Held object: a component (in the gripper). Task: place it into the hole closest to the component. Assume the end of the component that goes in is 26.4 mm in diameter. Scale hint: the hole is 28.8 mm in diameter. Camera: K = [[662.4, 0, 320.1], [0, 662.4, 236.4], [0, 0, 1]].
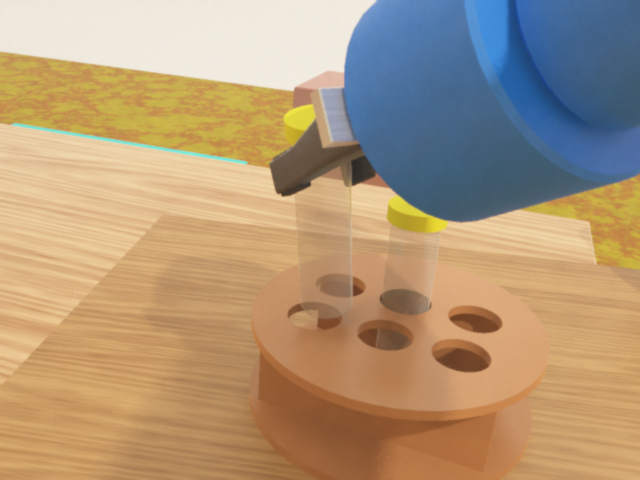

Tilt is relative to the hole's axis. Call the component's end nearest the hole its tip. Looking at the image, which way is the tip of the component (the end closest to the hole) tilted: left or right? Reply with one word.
right
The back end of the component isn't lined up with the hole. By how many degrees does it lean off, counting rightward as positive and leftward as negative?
-6°
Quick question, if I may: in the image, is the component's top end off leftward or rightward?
It is off 6° leftward.
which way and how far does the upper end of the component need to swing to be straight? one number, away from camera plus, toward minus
+8°
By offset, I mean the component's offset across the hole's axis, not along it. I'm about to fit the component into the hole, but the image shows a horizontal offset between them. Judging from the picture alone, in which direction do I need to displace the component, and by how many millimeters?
Left, 5.7 mm.
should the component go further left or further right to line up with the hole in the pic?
further left
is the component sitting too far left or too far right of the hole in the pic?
too far right
